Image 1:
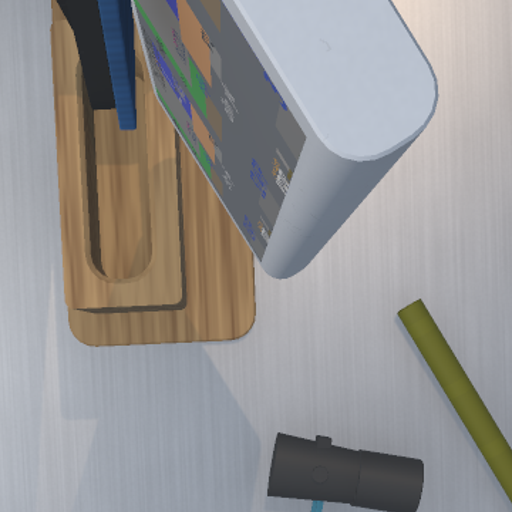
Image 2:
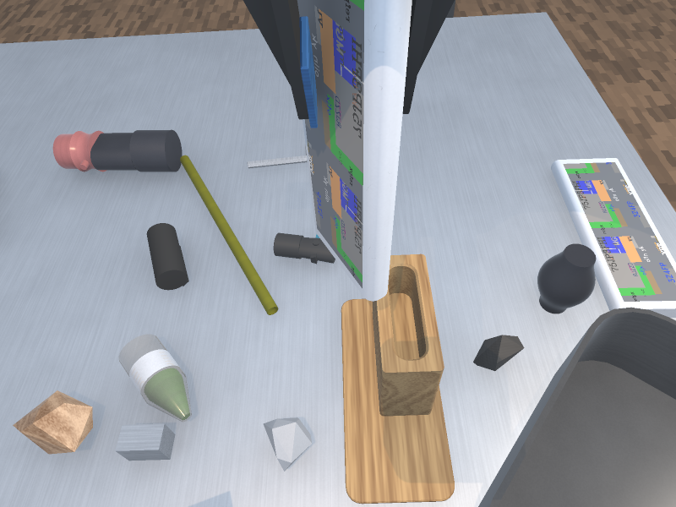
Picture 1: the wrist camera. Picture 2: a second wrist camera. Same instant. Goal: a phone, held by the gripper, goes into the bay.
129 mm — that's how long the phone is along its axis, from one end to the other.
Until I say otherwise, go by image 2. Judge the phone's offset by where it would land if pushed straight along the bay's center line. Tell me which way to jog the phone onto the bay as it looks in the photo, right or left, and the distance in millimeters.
Right, 26 millimeters
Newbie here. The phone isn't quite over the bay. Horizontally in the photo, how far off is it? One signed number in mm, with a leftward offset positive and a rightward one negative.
+26 mm
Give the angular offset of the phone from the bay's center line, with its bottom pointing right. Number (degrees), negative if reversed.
-0.7
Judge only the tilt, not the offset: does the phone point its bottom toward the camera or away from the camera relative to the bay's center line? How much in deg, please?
1.2° away
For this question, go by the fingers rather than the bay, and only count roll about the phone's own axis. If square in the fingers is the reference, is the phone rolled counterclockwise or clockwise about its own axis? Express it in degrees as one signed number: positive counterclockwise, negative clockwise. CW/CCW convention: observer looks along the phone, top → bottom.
+29.6
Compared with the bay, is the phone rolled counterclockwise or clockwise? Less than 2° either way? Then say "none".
counterclockwise
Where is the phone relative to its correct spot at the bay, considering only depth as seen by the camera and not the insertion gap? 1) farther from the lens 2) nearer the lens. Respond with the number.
1
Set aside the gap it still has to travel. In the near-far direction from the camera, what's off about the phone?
It's too far from the camera.
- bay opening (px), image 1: [116, 163]
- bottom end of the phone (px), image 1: [233, 169]
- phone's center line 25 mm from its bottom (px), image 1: [234, 144]
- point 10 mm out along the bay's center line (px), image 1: [112, 156]
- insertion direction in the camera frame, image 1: [0.02, -0.08, 1.00]
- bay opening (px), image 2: [405, 308]
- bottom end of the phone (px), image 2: [349, 258]
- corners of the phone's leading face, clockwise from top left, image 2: [312, 228], [332, 218], [391, 293], [369, 305]
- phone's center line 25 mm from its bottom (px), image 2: [348, 220]
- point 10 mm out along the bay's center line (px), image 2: [407, 296]
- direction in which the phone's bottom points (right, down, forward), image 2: [0.04, 0.61, 0.79]
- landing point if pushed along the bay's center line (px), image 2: [351, 297]
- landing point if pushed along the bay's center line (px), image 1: [230, 190]
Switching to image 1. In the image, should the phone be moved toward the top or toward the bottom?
Top
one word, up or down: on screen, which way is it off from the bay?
down
